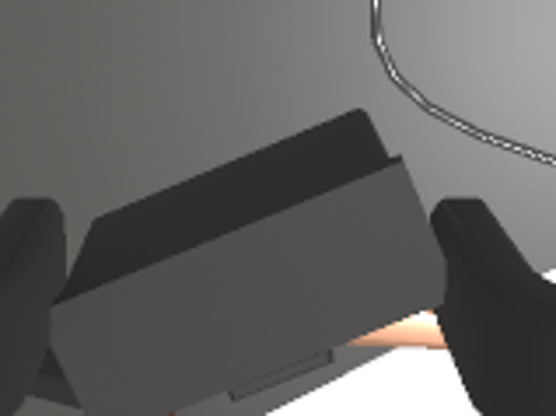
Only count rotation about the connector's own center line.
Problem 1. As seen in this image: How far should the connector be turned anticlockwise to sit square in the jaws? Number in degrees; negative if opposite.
-23
